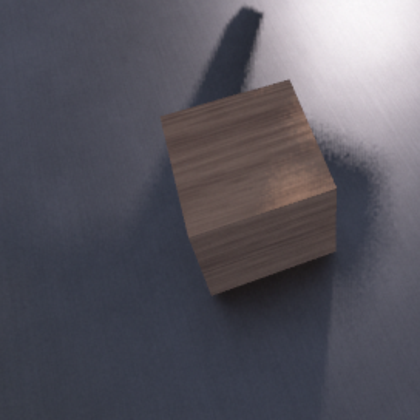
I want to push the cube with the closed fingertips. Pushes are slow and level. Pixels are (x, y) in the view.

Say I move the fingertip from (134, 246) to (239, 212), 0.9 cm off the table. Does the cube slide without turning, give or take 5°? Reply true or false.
true

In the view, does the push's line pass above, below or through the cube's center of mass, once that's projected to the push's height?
Through it

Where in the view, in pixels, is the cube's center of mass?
(251, 186)

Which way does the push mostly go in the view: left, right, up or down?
right
